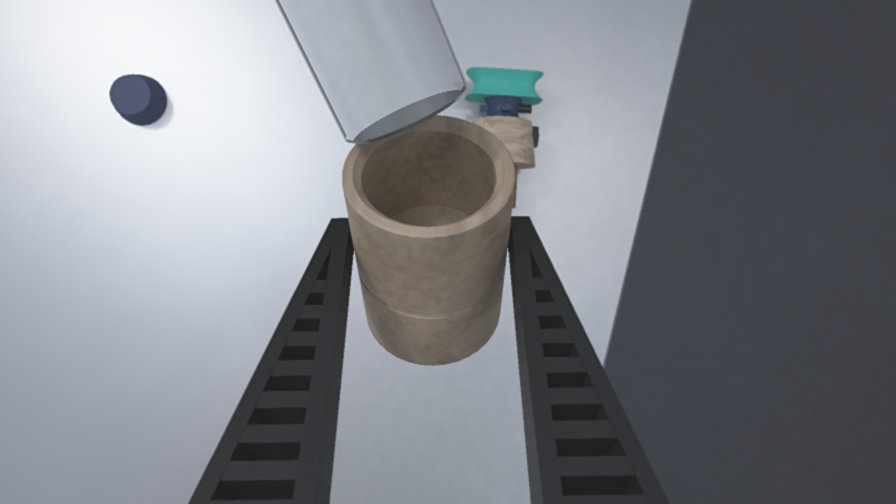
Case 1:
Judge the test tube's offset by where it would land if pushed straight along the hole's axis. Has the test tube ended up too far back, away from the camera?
Yes
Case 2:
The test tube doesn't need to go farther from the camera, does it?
No, it doesn't.
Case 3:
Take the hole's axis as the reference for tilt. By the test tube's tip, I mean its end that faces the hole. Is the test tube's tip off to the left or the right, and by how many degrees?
The right, 21°
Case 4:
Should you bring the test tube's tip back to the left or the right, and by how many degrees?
The left, 21°
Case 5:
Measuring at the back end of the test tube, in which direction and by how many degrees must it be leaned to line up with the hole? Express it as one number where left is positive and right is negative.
-21°
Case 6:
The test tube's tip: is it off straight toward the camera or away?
Toward, by 28°.
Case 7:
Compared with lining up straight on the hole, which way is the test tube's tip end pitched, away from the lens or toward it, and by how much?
Toward the lens, 28°
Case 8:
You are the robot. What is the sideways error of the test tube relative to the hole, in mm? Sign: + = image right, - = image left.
-3.8 mm
